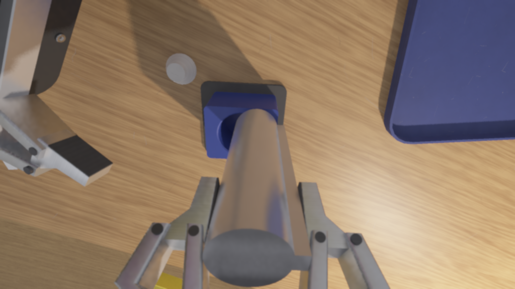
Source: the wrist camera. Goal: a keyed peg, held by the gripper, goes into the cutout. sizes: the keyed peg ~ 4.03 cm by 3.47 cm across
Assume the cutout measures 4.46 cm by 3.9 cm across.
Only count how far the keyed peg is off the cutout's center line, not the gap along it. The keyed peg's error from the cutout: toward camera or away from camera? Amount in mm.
Toward camera, 9 mm.

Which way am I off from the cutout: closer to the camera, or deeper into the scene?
Closer to the camera.

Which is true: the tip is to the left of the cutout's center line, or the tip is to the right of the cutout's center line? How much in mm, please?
12 mm right

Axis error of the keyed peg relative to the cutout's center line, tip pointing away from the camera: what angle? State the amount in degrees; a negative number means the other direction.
0.0

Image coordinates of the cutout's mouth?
[240, 135]

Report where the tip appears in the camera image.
[256, 128]

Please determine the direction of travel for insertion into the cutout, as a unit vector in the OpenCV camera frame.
[0.02, -0.48, 0.88]

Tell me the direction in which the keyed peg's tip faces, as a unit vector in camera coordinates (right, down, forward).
[0.02, -0.48, 0.88]

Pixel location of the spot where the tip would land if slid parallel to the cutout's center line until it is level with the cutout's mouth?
[256, 127]

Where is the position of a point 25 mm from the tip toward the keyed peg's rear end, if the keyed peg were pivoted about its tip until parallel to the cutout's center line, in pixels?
[255, 143]

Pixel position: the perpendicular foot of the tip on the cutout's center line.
[240, 136]
